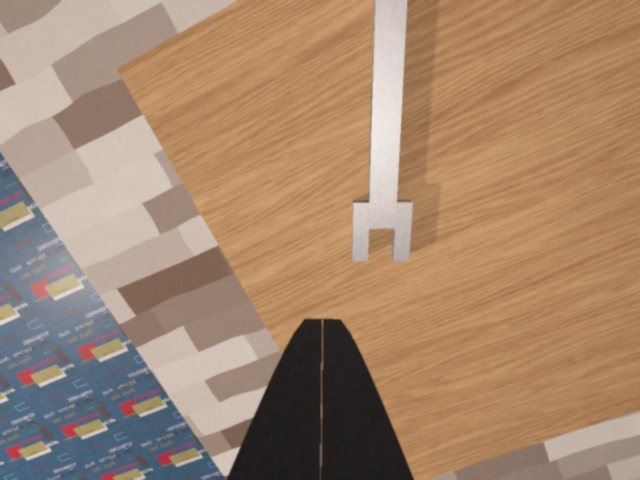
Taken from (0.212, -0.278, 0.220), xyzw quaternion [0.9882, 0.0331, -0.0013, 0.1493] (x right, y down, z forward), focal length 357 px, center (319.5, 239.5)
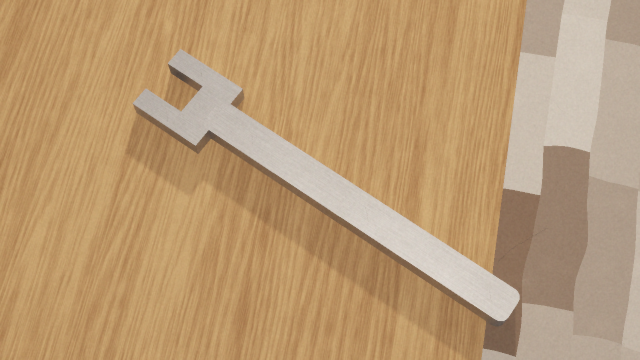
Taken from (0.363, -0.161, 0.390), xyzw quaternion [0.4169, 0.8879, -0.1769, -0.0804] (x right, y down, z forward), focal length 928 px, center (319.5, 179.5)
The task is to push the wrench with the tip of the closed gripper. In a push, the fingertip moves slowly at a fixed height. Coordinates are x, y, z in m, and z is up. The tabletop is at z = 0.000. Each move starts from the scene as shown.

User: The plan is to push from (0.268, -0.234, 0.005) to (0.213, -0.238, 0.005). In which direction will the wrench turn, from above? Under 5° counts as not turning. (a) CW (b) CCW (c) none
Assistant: b

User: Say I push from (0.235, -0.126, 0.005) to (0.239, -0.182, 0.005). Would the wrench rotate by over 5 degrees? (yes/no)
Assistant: no
